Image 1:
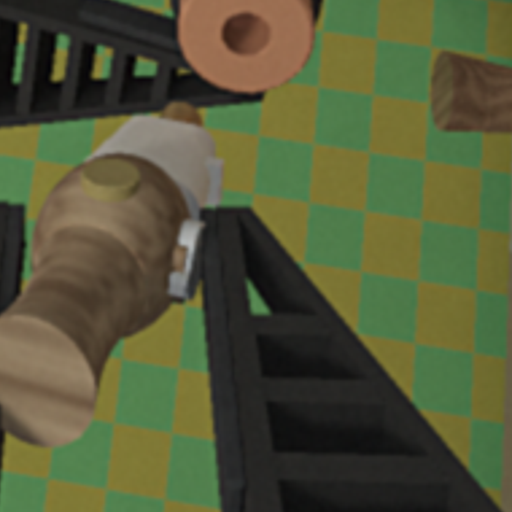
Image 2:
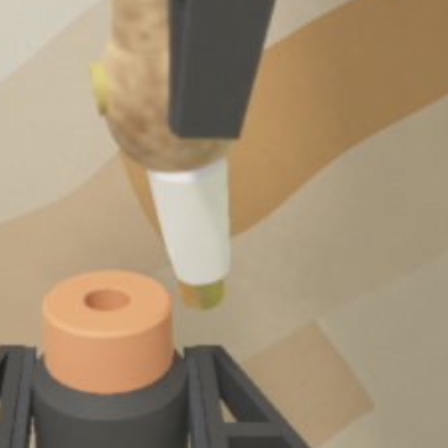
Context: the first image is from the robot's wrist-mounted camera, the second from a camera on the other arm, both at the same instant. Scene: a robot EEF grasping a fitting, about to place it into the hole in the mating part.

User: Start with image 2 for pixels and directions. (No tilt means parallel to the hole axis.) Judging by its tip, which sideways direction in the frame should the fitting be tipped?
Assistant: Left
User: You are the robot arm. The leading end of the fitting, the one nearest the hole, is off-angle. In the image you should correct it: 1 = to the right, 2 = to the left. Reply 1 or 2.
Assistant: 2
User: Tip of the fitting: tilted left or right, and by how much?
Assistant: Right by 7°
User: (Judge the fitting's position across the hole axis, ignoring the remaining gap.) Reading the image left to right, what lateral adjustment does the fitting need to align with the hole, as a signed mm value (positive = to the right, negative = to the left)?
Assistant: -10.2 mm
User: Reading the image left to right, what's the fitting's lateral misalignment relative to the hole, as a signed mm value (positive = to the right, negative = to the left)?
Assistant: +10.2 mm
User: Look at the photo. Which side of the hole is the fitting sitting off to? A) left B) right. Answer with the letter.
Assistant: B
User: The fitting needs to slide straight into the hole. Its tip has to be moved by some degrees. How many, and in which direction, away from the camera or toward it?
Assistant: 14 degrees, toward the camera.
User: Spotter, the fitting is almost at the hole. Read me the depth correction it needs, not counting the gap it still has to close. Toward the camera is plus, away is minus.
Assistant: -4.6 mm
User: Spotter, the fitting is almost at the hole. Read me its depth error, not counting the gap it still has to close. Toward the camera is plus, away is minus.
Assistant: +4.6 mm
